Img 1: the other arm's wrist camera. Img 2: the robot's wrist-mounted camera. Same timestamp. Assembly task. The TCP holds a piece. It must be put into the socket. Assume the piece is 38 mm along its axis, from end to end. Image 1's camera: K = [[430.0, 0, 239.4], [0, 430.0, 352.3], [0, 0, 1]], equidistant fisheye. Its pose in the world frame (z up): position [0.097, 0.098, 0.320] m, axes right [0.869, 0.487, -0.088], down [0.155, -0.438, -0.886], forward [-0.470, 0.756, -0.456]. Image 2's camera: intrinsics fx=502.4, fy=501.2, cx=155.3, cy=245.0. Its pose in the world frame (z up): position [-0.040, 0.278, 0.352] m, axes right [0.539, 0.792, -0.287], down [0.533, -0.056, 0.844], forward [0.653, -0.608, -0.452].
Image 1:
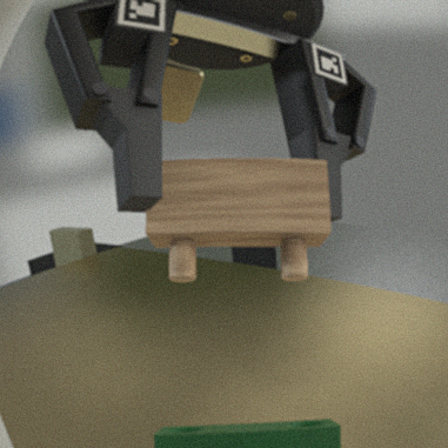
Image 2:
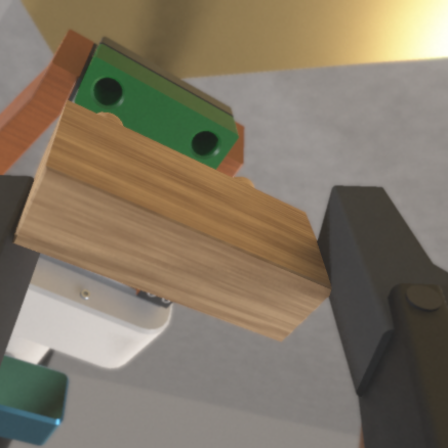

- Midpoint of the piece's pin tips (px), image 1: [238, 279]
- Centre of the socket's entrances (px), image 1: [246, 427]
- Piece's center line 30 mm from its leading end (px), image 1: [237, 191]
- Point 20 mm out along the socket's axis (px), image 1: [243, 358]
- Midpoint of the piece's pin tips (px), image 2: [174, 160]
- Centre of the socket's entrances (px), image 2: [157, 119]
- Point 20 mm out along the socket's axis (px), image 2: [156, 147]
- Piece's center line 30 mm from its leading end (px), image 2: [179, 238]
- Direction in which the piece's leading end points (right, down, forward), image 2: [0.00, -0.63, 0.78]
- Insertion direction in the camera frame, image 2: [0.02, -0.61, 0.79]
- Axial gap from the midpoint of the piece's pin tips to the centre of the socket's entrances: 45 mm
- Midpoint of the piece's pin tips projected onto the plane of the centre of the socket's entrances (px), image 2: [173, 91]
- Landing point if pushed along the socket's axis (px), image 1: [245, 422]
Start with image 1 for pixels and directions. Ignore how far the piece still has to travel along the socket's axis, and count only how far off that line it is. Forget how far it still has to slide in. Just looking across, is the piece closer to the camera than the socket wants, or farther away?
farther away
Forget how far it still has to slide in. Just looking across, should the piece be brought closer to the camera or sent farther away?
closer
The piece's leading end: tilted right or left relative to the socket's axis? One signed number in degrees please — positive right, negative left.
-2
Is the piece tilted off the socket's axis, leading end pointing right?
No
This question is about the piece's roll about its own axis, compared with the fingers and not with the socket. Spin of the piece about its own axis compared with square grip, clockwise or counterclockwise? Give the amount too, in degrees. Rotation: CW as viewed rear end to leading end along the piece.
Clockwise, 28°
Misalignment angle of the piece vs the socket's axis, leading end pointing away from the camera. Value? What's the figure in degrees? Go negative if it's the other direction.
1
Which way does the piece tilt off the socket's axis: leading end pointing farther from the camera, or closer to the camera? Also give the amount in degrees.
Farther, 1°
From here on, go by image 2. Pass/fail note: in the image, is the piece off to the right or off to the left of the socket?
Off to the right
